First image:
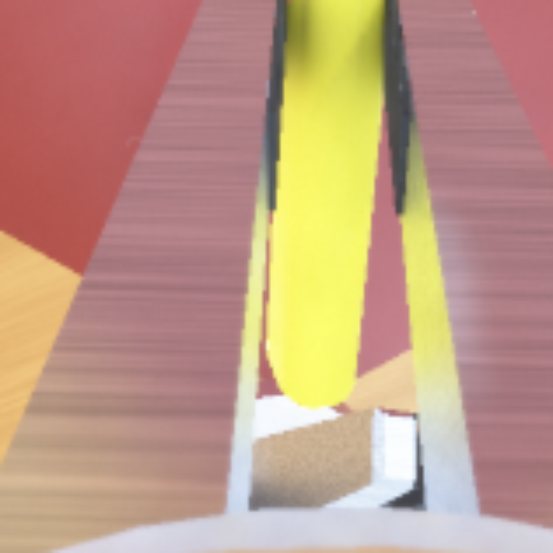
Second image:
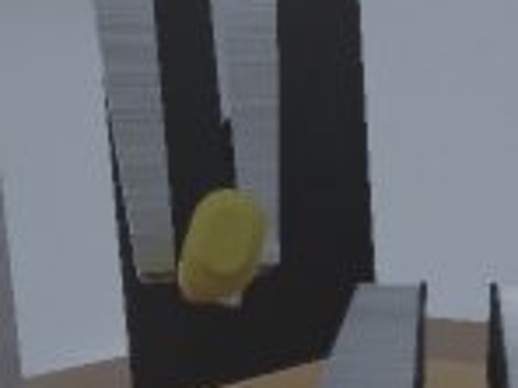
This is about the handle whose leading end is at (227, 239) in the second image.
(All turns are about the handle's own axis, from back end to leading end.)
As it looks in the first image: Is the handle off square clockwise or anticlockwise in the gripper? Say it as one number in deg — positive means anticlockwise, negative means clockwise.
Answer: +19
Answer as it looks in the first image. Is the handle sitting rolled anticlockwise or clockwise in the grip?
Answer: Anticlockwise
